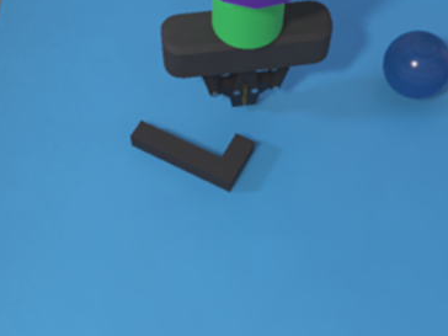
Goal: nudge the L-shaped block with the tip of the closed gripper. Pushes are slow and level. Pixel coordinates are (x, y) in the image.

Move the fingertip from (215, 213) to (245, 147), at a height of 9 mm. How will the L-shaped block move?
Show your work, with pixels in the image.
In the image, it goes mostly up.
The center of mass is at (196, 155).
The push's line passes right of the center of mass.
Pushing up, right of the center of mass, turns it counterclockwise.
Answer: It slides, and turns counterclockwise by about 40° (seen from above).
